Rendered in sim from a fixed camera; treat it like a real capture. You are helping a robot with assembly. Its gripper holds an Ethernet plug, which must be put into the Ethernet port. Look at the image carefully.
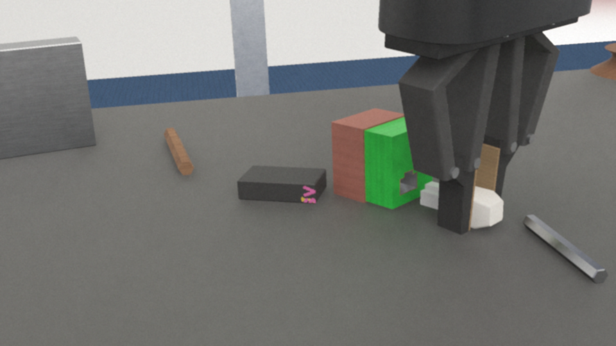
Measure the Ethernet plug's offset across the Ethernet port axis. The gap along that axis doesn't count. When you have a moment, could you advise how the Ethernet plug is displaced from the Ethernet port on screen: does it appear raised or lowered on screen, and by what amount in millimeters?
Lowered, 2 mm
